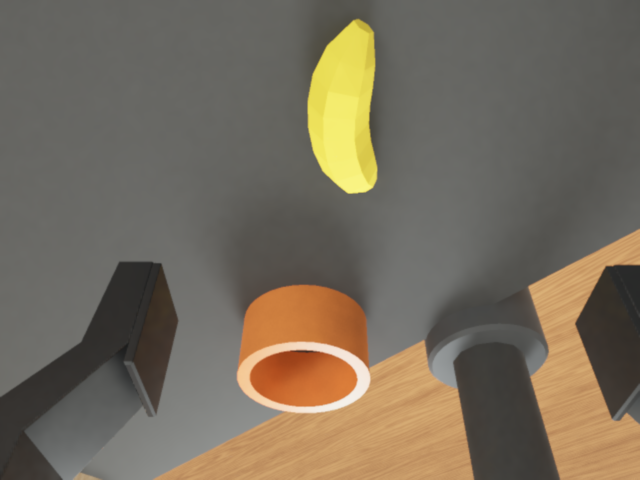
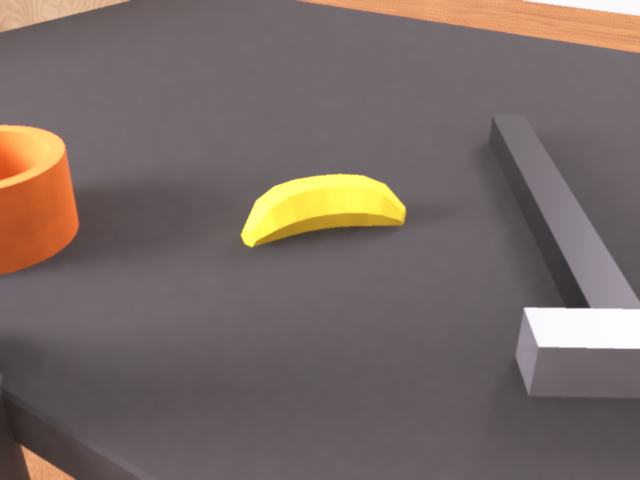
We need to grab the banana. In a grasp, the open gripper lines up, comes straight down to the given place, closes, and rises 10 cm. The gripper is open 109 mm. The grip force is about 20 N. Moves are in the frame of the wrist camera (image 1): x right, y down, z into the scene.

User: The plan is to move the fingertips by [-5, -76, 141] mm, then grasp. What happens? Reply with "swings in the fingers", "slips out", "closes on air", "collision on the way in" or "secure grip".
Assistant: secure grip

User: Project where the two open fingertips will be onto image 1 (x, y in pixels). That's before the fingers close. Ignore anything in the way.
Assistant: [234, 118] and [446, 119]

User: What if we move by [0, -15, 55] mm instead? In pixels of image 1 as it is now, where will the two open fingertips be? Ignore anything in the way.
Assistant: [212, 237] and [514, 239]

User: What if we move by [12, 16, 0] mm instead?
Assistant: [217, 355] and [635, 358]

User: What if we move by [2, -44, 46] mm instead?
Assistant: [211, 151] and [529, 153]
